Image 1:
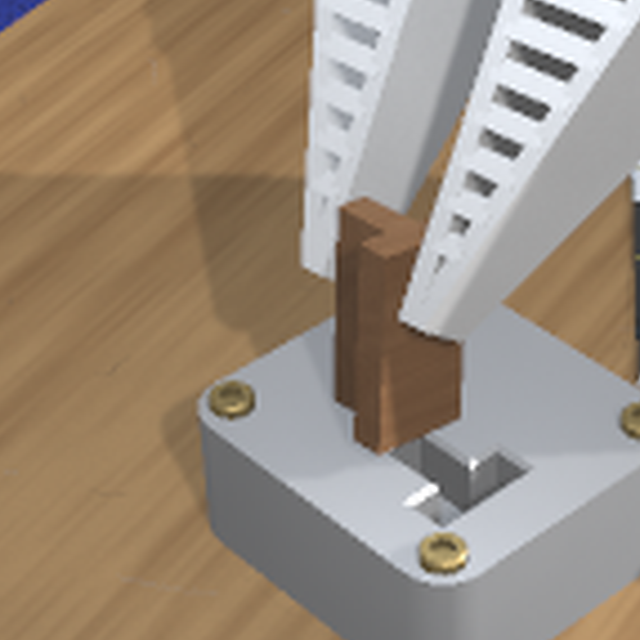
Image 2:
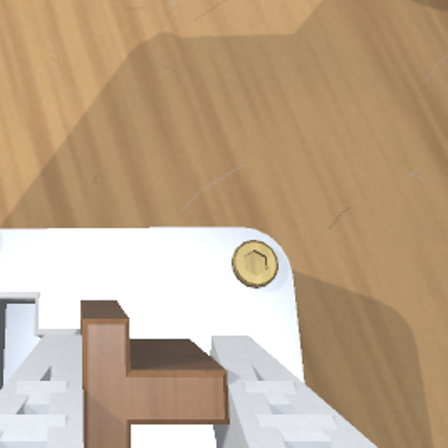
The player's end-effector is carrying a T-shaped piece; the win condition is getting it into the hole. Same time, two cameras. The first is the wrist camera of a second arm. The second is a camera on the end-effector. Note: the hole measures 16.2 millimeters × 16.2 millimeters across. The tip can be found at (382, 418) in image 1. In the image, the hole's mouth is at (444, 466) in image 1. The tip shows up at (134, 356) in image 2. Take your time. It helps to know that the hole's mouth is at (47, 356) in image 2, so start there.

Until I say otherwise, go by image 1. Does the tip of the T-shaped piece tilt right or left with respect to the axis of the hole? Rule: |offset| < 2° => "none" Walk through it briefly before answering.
Tip at (382, 418)
30 mm back along its center line: (389, 227)
If it were straight, that would be at (377, 246)
The difference has a component of 12.5 px right
At about 7.48 px/mm, that's 12.5 / 7.48 = 1.7 mm
Its rear end leans asin(1.7 / 30) = 3° that way, so its tip points left
Final answer: Left
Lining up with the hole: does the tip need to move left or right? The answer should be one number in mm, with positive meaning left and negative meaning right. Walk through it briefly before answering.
Tip at (382, 418), hole at (444, 466)
Gap along the axis ≈ 1.1 mm
Pushed straight in, it lands at (382, 424)
Its miss has a component of 60.7 px left
Scale that way ≈ 7.14 px/mm
Offset = 60.7 / 7.14 = 8.5 mm
Final answer: -8.5
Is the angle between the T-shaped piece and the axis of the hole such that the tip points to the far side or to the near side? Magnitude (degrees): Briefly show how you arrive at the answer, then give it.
If it were straight, the T-shaped piece would be seen about 50° from end-on
It's seen about 59° from end-on
Its rear end leans 59 - 50 = 9° to the far side, so its tip points to the near side
Final answer: Near side, 9°
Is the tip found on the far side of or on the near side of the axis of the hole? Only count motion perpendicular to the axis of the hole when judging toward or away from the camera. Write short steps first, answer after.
Tip at (382, 418), hole at (444, 466)
Gap along the axis ≈ 1.1 mm
Pushed straight in, it lands at (382, 424)
Its miss has a component of 43.7 px to the far side
Scale that way ≈ 4.68 px/mm
Offset = 43.7 / 4.68 = 9.3 mm
Final answer: Far side
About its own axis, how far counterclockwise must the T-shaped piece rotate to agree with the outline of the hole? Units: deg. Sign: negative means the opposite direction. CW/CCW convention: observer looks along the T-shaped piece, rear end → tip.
0
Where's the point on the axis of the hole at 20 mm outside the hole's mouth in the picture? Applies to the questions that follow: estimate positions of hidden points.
(443, 353)
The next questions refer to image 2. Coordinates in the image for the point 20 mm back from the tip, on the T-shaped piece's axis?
(146, 380)
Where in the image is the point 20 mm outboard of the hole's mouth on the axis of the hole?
(29, 352)
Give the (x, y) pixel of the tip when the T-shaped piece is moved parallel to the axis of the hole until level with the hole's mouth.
(134, 357)
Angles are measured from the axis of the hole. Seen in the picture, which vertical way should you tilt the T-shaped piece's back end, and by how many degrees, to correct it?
Up, 9°
